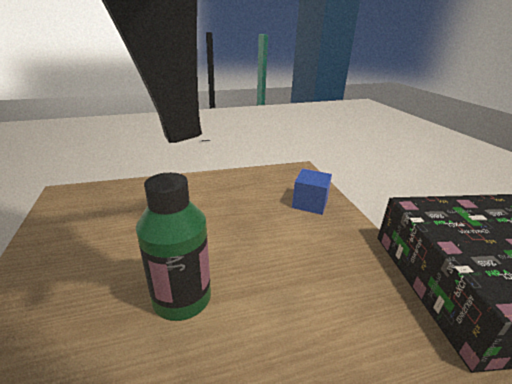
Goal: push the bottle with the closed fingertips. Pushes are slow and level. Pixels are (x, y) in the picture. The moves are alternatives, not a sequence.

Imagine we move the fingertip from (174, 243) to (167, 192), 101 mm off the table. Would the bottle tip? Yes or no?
Yes

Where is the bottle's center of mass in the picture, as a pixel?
(176, 253)

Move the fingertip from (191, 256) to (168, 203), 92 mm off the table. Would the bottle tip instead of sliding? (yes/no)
yes
